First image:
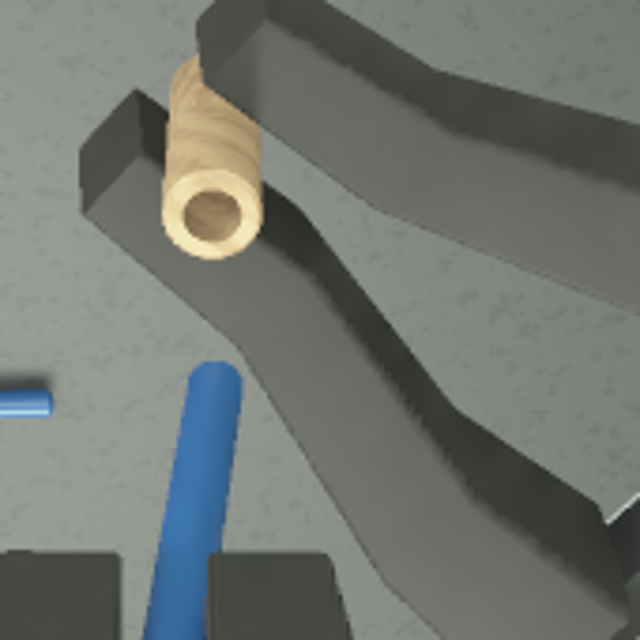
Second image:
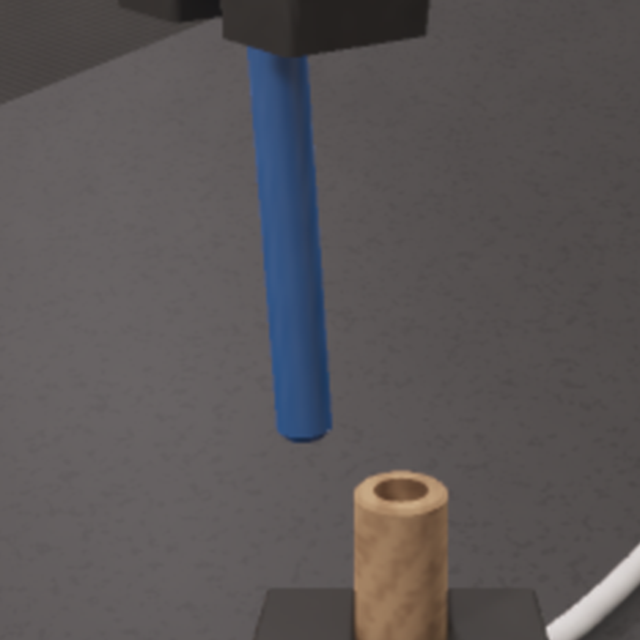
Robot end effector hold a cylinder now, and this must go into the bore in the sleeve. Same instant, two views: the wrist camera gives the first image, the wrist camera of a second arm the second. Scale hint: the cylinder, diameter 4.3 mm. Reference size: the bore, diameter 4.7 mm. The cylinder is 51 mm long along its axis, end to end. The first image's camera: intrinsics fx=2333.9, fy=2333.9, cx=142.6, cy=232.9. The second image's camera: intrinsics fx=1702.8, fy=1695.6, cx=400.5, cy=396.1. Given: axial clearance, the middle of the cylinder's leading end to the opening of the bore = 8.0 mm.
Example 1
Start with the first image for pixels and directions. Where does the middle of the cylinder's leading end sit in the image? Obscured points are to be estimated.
[216, 379]
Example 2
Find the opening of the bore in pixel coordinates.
[212, 216]
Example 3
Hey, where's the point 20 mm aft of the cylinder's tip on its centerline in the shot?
[193, 526]
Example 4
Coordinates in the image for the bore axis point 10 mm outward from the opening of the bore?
[210, 276]
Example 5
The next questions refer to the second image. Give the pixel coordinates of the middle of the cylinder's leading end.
[305, 436]
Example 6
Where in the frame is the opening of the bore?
[401, 490]
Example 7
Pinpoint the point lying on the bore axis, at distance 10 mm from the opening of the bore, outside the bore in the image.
[401, 379]
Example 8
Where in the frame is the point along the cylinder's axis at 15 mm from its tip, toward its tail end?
[291, 249]
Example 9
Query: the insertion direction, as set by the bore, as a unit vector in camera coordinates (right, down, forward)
[0.00, 0.92, 0.39]
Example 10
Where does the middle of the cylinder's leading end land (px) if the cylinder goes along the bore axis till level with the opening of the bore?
[307, 528]
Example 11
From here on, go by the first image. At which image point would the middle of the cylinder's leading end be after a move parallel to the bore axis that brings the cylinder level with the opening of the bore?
[217, 328]
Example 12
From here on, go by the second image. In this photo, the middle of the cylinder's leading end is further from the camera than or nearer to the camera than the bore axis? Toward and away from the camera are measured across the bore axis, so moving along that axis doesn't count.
Nearer
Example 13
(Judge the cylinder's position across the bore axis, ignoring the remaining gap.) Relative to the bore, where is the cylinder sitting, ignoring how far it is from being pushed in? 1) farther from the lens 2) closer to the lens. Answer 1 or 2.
2
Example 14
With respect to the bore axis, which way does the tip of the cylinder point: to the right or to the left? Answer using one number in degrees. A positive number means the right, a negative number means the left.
2.7
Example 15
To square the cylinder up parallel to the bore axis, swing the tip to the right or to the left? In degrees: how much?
2.7 degrees left
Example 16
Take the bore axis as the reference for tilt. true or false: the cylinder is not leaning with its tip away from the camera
true
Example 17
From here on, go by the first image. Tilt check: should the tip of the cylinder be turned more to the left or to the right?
left
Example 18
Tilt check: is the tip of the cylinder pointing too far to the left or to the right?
right
